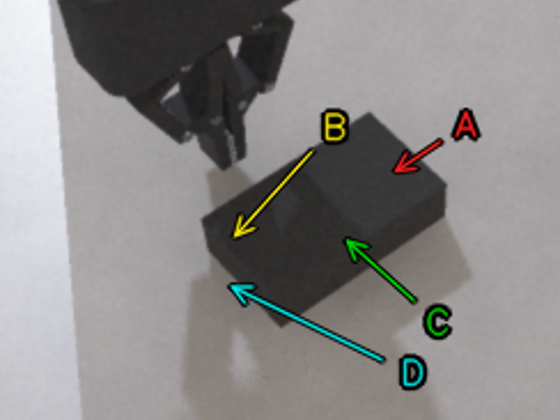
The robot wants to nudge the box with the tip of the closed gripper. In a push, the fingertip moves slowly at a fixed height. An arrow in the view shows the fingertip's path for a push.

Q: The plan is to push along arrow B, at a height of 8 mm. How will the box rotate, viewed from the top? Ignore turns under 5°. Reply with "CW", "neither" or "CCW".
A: CCW
